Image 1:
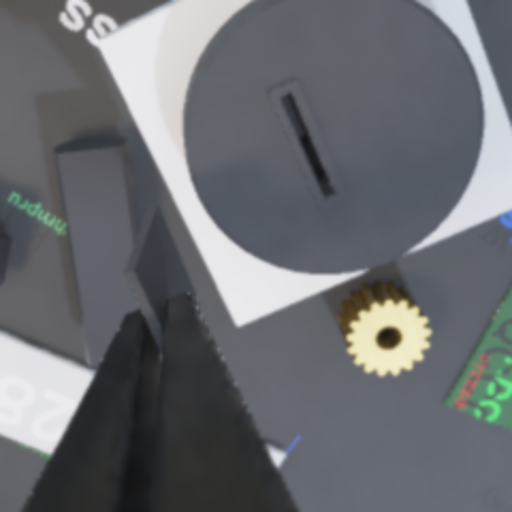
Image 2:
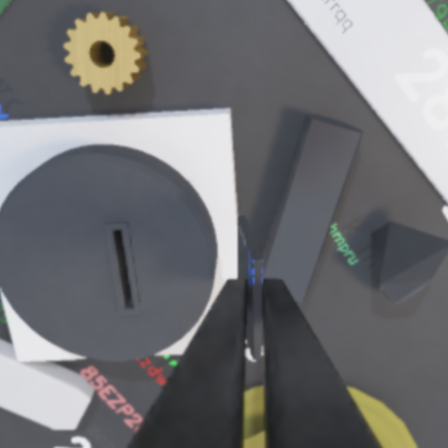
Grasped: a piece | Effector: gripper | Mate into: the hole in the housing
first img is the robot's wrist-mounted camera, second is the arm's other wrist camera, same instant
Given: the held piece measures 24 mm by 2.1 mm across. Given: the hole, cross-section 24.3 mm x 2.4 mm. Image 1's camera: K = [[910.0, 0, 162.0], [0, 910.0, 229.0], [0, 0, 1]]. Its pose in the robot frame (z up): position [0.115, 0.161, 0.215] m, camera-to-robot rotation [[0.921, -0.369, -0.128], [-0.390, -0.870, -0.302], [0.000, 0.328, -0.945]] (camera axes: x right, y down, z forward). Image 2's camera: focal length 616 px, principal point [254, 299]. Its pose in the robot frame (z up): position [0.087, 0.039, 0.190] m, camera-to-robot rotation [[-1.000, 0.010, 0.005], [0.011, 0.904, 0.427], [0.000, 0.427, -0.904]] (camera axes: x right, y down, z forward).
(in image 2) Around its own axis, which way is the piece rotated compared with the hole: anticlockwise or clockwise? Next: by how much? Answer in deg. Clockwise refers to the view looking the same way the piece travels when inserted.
Clockwise, 4°

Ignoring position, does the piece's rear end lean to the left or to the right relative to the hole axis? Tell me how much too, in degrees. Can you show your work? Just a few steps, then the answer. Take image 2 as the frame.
Leading end at [241, 259]
30 mm back along its center line: [256, 308]
If it were straight, that would be at [238, 309]
The difference has a component of 16.8 px to the right
At about 4.52 px/mm, that's 16.8 / 4.52 = 3.7 mm
Its rear end leans asin(3.7 / 30) = 7° that way, so its leading end points to the left
Answer: Right, 7°

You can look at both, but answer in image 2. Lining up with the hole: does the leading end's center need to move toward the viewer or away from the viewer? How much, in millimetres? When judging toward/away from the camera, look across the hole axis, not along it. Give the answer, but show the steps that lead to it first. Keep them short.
Image 2: leading end at [241, 259], hole at [123, 271]
Image 1: leading end at [175, 255], hole at [308, 146]
Let g be the gap along the axis, d the offset away from image 2's camera, and s the offset to the right in image 2
s ≈ 29.9 mm
In image 2 it looks -16.4 mm out along the axis: 0.43 g + 0.89 d - 0.17 s = -16.4
In image 1 it looks 4.5 mm out along the axis: 0.29 g - 0.84 d - 0.47 s = 4.5
Solving: g = 11.3 mm, d = -18.2 mm
Answer: Away, 18.2 mm

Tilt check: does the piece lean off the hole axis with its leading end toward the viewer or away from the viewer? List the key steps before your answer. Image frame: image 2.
Leading end at [241, 259]
30 mm back along its center line: [256, 308]
If it were straight, that would be at [238, 309]
The difference has a component of 6.0 px toward the viewer
At about 4.13 px/mm, that's 6.0 / 4.13 = 1.5 mm
Its rear end leans asin(1.5 / 30) = 3° that way, so its leading end points away from the viewer
Answer: Away
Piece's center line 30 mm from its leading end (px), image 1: [157, 324]
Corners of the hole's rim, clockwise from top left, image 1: [280, 97], [291, 92], [335, 193], [324, 198]
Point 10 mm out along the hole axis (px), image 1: [316, 158]
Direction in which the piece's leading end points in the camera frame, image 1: [0.12, -0.38, 0.92]
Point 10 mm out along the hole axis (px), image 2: [116, 285]
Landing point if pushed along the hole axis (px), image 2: [241, 244]
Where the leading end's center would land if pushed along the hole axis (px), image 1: [174, 237]
